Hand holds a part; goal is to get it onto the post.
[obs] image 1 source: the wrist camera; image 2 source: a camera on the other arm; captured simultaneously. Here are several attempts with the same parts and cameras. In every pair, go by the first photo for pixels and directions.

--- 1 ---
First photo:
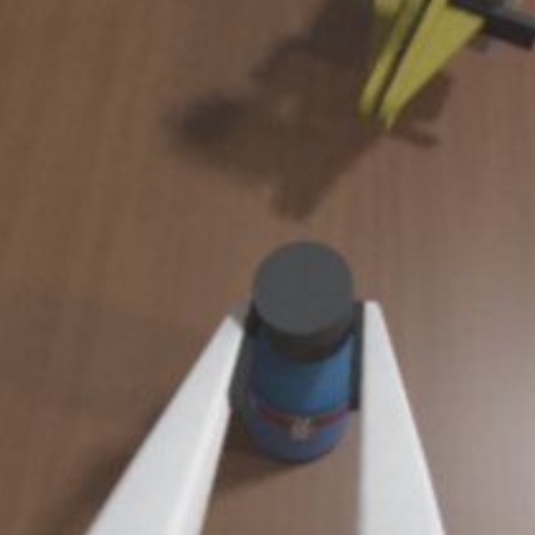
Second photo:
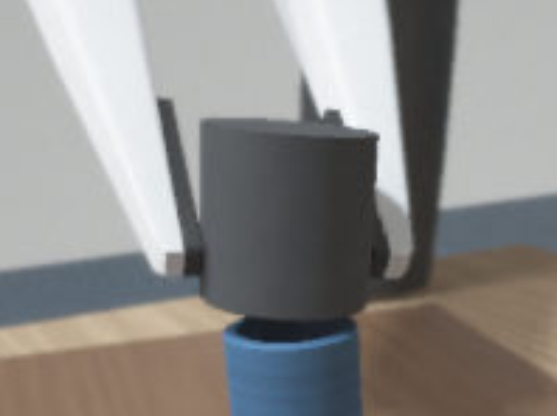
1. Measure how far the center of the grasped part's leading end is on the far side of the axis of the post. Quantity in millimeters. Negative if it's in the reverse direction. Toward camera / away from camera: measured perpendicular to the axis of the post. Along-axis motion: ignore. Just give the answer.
-3.6
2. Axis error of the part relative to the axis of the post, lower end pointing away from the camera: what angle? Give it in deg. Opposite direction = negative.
1
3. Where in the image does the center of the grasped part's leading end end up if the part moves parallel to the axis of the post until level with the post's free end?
x=309, y=325
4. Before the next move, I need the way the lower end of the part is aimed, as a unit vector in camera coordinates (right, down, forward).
[-0.02, 0.48, 0.88]

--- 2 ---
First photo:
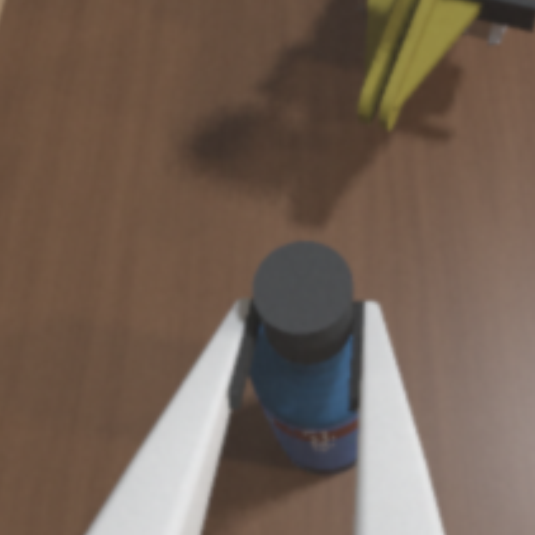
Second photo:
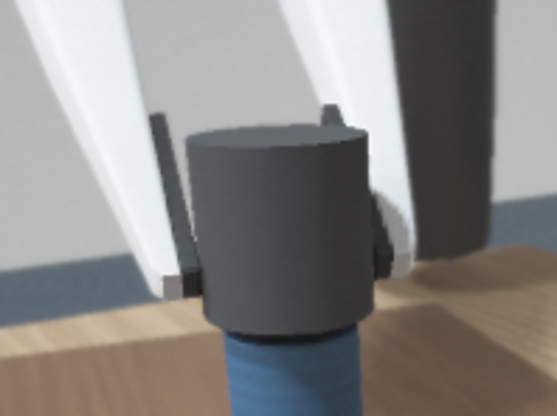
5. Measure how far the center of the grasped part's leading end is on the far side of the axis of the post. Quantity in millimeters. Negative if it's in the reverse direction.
0.0
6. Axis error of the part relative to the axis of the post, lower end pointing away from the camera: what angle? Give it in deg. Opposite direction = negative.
0
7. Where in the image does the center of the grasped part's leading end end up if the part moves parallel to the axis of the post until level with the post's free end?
x=310, y=324
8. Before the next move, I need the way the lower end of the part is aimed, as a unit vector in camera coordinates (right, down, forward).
[-0.02, 0.48, 0.88]

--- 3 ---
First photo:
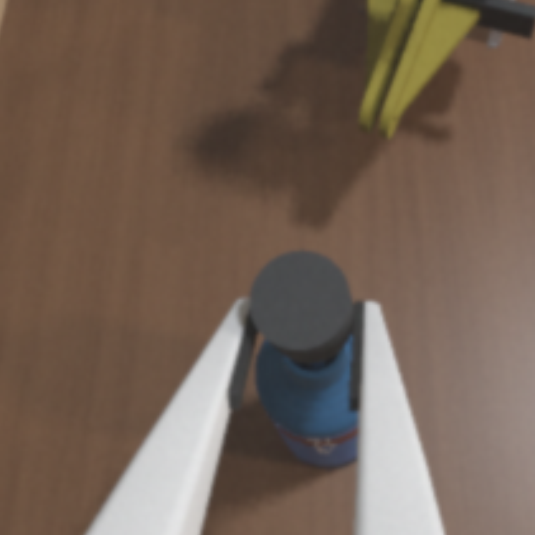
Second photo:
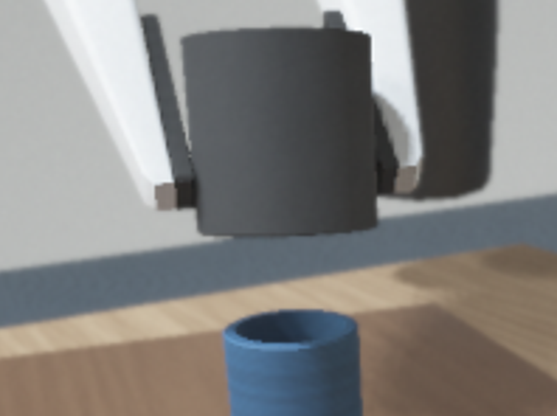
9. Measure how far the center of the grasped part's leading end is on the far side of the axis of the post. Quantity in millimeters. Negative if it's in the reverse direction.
2.8
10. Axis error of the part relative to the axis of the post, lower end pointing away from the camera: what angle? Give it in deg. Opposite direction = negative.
7
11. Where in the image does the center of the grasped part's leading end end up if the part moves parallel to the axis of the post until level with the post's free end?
x=314, y=333
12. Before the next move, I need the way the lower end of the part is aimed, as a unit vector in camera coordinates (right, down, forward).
[0.01, 0.32, 0.95]
